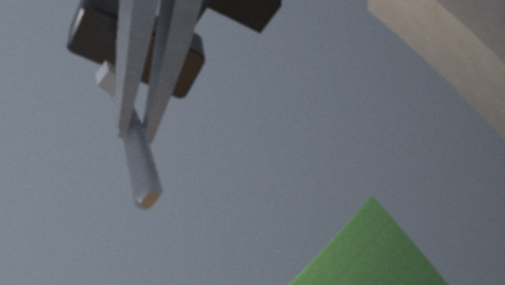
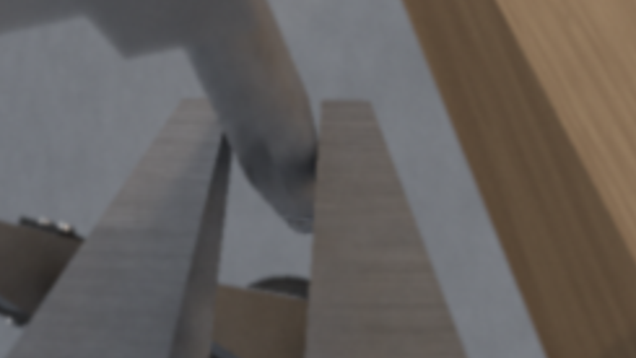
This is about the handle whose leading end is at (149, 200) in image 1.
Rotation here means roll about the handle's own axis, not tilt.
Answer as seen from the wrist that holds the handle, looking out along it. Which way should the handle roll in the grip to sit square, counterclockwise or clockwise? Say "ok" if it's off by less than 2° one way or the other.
clockwise
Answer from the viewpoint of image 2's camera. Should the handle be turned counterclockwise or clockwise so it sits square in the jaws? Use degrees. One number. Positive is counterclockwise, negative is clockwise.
-13
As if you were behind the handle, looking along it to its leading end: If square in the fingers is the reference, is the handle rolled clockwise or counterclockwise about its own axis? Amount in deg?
13° counterclockwise
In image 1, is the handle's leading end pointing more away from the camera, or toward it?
toward
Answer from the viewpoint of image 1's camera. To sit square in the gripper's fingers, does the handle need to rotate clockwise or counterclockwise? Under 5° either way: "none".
counterclockwise
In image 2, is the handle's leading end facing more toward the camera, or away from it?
away
